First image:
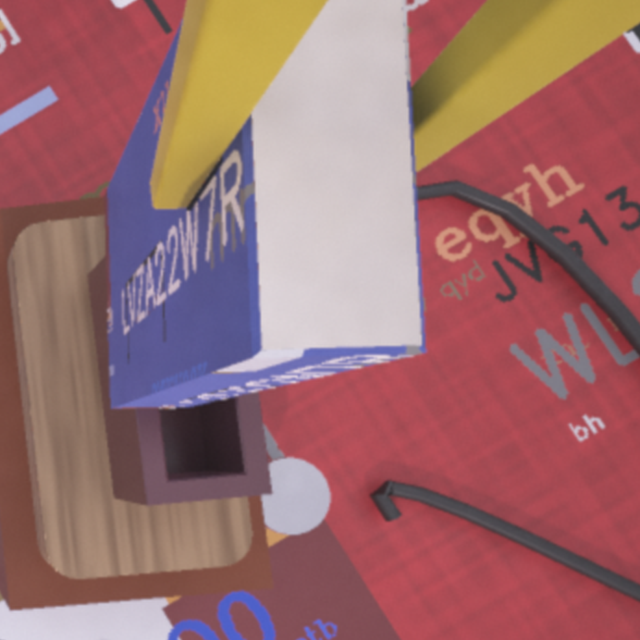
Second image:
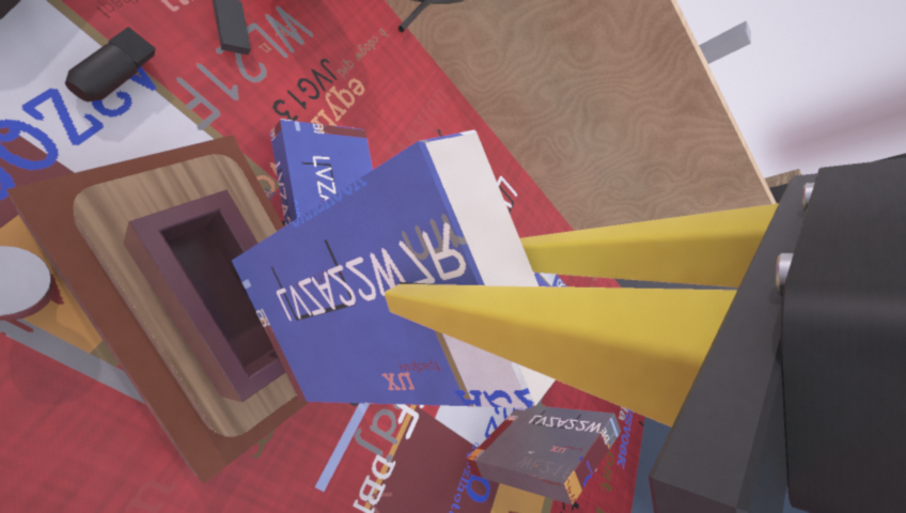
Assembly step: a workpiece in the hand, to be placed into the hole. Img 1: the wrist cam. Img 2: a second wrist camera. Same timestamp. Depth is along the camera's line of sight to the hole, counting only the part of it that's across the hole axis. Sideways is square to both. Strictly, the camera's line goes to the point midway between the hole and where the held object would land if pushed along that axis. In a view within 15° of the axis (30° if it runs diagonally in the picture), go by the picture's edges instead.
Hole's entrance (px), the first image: (193, 366)
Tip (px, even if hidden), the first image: (144, 300)
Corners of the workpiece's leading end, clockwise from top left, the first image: (106, 198), (174, 194), (182, 405), (113, 407)
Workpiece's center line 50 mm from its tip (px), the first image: (189, 255)
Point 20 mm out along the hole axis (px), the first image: (220, 357)
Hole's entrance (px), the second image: (234, 292)
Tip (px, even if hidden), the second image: (288, 320)
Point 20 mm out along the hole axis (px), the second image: (248, 285)
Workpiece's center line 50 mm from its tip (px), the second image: (349, 304)
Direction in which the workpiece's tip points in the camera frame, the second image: [-0.70, 0.22, 0.68]
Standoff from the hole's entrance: 1.2 mm
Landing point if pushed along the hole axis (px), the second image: (287, 321)
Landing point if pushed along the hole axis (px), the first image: (142, 301)
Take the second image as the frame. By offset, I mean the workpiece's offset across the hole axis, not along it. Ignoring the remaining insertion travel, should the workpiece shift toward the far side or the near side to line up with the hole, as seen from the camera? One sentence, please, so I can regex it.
It should shift toward the near side.
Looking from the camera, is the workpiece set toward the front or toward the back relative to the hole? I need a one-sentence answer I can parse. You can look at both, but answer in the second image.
It is set toward the back.
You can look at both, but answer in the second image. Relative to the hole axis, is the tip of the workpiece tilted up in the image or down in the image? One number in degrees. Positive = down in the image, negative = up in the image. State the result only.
1
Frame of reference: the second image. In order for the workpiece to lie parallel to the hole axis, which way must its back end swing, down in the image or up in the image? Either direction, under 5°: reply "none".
none
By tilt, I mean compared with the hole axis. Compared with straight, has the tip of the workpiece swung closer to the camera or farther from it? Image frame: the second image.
closer
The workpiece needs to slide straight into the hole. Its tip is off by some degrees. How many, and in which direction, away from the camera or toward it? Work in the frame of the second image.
5 degrees, toward the camera.
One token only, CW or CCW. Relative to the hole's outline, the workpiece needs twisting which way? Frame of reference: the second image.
CCW
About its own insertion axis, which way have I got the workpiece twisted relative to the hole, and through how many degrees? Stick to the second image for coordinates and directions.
Clockwise, through 5 degrees.
